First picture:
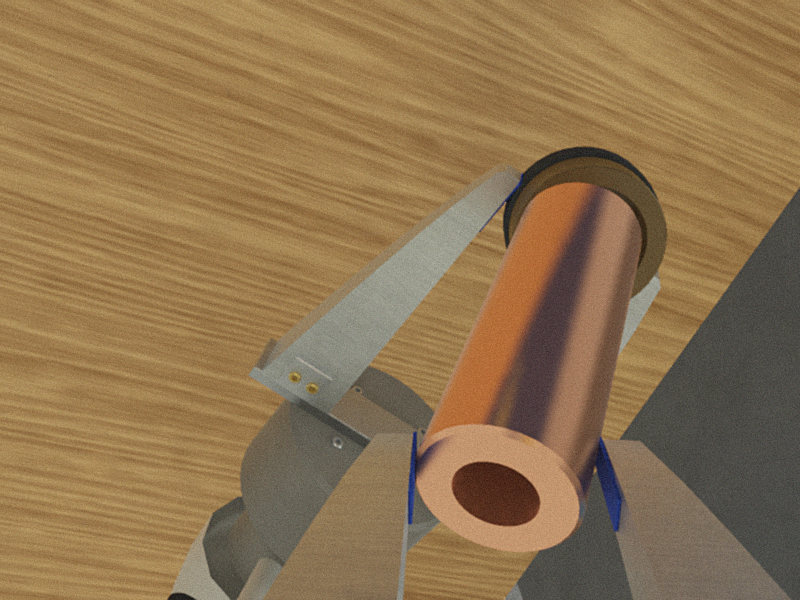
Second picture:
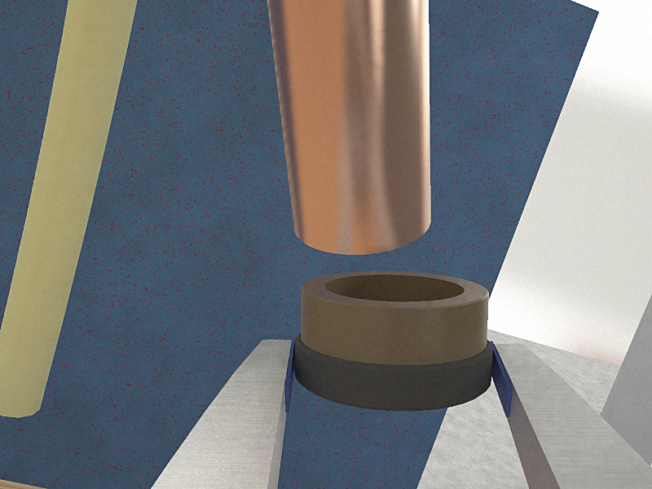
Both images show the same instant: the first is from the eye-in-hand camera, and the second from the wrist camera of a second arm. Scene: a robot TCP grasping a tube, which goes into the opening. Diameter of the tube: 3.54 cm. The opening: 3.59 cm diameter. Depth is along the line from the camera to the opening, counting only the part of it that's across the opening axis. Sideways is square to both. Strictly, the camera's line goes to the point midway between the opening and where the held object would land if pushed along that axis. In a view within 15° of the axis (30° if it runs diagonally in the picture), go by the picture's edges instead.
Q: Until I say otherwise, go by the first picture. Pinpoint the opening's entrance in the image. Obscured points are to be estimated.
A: (588, 242)
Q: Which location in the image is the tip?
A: (579, 237)
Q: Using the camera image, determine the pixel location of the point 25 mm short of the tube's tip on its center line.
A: (563, 284)
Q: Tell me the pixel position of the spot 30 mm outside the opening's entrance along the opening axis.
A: (605, 273)
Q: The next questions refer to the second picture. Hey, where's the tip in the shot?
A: (361, 220)
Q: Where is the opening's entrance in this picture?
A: (393, 286)
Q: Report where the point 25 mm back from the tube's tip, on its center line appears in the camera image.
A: (355, 128)
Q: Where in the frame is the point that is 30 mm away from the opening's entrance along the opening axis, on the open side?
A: (396, 170)
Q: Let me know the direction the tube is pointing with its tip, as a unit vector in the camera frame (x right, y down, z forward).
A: [0.08, 0.88, 0.48]
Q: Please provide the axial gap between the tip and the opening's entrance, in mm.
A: 16.8
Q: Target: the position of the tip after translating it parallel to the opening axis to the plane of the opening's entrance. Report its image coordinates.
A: (360, 284)
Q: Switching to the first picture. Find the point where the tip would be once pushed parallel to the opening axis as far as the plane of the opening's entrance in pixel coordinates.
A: (571, 221)
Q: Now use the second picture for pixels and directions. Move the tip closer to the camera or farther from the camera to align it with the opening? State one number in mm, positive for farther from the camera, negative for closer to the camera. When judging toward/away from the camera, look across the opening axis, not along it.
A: -1.6
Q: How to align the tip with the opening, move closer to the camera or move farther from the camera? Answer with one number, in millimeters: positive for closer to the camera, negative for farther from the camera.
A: 1.6
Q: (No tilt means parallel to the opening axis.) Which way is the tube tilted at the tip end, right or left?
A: Right
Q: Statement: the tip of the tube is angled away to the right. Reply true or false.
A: true
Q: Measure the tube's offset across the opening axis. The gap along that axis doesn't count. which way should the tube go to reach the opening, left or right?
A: right
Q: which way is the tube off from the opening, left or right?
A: left
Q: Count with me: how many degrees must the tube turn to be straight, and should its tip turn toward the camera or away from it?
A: 21 degrees, toward the camera.
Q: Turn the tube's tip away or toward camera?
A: toward
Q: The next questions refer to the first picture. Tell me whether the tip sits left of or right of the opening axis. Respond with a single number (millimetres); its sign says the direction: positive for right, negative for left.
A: -2.0
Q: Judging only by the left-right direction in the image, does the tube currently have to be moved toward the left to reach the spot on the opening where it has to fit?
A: No
